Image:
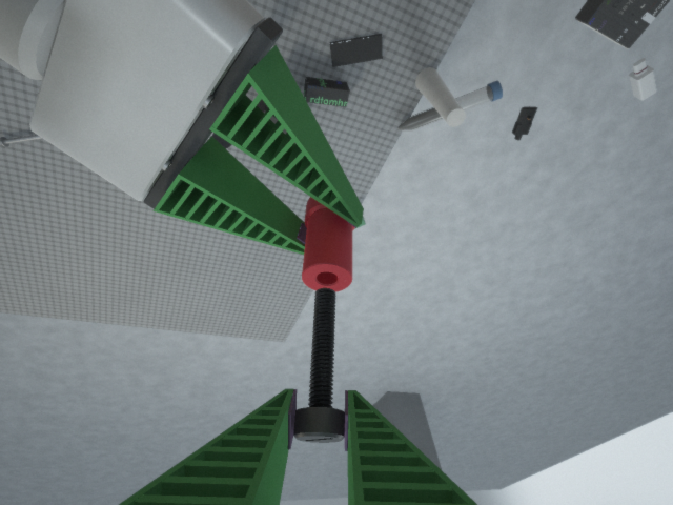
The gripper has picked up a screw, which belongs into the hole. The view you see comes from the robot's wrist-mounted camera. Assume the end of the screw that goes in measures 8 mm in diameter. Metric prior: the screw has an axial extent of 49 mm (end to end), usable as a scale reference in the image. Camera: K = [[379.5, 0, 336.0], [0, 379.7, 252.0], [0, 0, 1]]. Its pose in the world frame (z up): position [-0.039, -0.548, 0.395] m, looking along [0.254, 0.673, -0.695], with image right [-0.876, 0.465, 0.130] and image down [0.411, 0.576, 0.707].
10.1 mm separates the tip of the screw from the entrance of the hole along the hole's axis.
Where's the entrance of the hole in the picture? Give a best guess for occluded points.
(327, 279)
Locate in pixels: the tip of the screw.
(325, 292)
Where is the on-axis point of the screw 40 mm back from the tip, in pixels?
(320, 407)
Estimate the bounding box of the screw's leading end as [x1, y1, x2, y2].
[315, 287, 335, 297]
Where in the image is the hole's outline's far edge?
(326, 285)
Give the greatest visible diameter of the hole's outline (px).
22 px
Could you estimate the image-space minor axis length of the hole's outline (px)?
13 px
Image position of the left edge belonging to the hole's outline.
(316, 278)
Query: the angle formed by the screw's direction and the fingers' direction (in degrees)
49 deg
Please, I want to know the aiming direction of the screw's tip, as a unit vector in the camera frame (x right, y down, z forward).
[0.02, -0.83, 0.56]
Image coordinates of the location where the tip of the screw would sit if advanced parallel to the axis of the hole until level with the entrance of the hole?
(326, 270)
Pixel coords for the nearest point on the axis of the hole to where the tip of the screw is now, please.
(325, 301)
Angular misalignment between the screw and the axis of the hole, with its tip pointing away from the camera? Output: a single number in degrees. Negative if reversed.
-6
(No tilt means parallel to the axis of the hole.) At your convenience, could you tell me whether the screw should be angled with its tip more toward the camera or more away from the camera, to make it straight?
Away
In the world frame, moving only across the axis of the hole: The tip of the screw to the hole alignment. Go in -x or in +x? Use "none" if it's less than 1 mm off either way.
+x
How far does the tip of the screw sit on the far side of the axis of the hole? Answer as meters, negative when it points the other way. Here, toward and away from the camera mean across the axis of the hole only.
-0.0058
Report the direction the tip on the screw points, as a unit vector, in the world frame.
[-0.22, -0.09, -0.97]
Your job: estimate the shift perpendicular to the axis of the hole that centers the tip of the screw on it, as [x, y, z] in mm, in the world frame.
[2.7, 5.1, -0.5]
